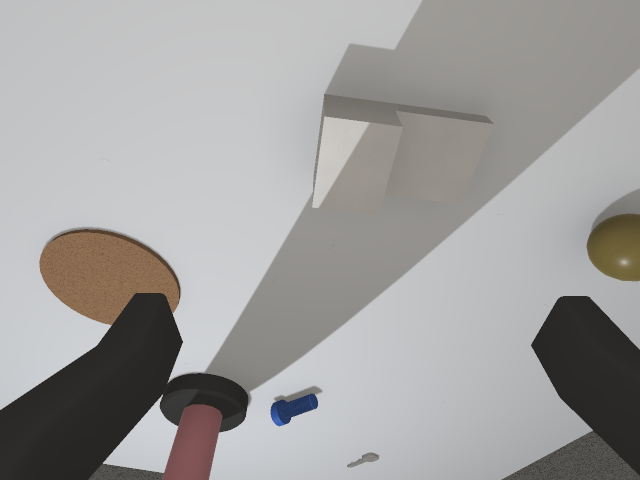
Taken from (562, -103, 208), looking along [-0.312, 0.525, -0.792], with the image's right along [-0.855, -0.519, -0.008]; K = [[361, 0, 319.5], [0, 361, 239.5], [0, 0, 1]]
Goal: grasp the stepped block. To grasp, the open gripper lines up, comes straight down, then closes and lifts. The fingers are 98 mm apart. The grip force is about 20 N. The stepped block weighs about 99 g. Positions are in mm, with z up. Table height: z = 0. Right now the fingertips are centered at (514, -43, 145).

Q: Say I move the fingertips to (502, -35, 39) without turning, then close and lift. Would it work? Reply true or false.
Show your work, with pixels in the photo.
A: Open fingertips: (258, 176) and (447, 177)
Their height above the table: 39 mm
Way in: clear.
Between the pads: nothing. They close 3 mm short of it.
Answer: false

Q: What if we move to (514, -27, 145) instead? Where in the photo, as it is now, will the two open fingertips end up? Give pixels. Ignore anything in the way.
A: (157, 352) and (495, 354)

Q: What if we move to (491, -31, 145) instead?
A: (238, 369) and (560, 372)

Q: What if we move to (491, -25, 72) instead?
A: (261, 235) and (468, 237)

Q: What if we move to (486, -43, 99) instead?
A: (282, 251) and (533, 253)
